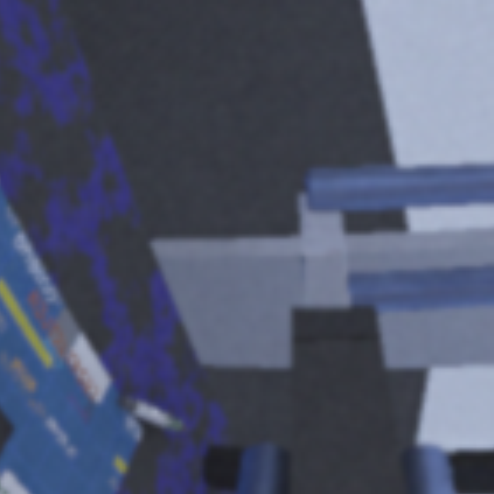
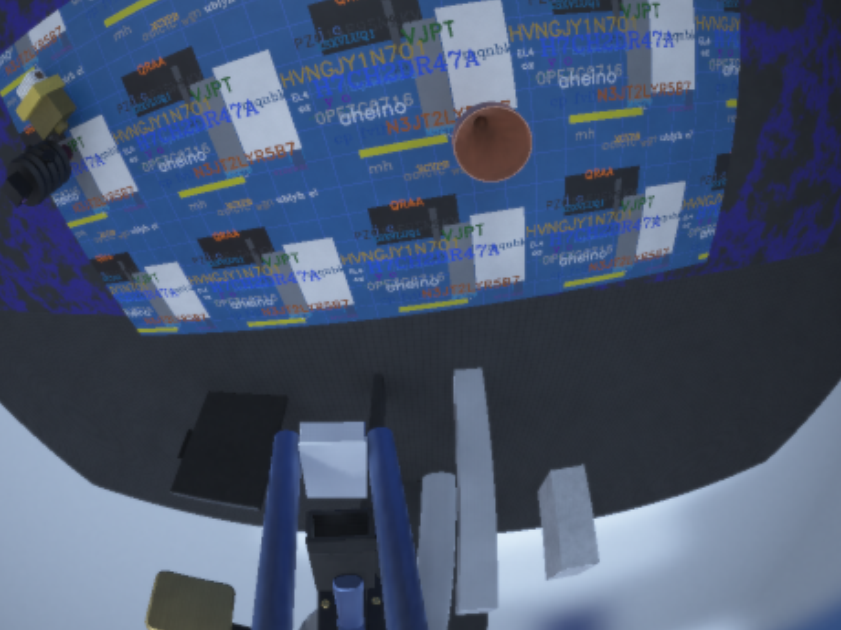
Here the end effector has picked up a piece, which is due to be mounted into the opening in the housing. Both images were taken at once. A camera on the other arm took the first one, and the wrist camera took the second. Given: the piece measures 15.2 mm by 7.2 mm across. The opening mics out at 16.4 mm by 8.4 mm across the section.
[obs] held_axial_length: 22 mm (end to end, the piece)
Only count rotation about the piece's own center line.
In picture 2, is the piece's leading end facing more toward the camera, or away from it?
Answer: away
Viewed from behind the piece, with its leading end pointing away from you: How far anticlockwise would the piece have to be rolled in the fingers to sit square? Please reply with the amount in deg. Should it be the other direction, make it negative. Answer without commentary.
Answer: 3
